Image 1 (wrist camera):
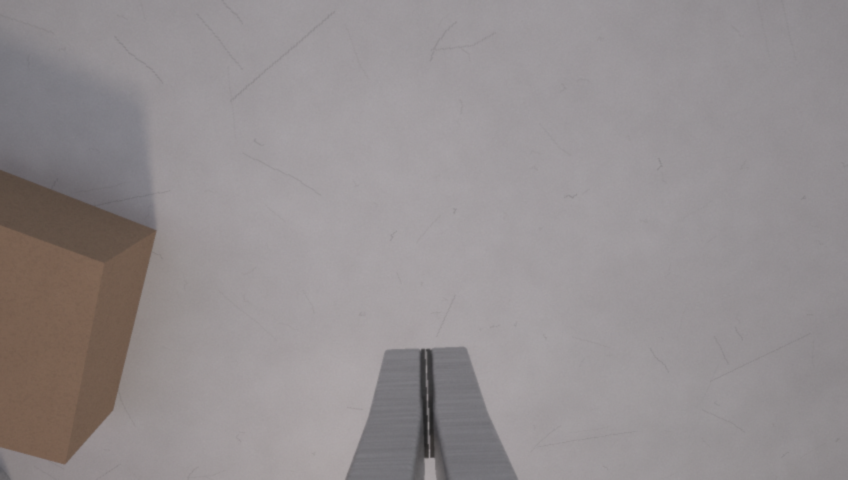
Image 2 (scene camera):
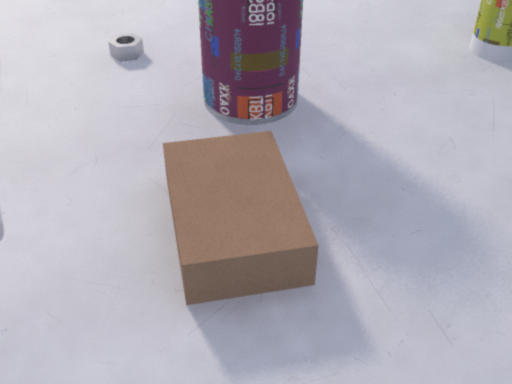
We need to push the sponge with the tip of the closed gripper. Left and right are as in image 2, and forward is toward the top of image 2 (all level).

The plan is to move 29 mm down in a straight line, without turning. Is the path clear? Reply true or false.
true
